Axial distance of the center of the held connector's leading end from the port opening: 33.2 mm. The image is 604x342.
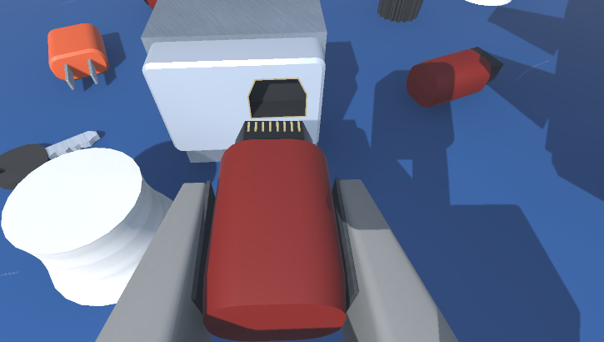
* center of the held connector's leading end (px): (274,144)
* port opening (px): (277,99)
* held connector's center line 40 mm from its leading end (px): (275,298)
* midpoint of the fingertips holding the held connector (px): (274,200)
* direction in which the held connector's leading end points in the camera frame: [-0.04, -0.78, 0.62]
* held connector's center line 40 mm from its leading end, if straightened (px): (278,302)
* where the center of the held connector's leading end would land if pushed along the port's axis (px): (272,69)

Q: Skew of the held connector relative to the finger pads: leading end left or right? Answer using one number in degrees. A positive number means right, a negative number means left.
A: +1

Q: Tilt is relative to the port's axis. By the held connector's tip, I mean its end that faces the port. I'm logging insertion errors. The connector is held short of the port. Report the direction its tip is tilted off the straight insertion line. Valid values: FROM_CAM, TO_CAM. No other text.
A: FROM_CAM

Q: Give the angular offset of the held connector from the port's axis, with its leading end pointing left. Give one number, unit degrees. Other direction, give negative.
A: -1

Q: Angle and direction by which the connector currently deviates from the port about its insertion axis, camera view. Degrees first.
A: 2° clockwise

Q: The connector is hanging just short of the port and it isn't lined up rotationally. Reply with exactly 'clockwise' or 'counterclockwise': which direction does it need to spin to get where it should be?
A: counterclockwise

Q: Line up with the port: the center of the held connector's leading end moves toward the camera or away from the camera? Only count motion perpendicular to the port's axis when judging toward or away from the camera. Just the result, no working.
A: away
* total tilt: 3 degrees
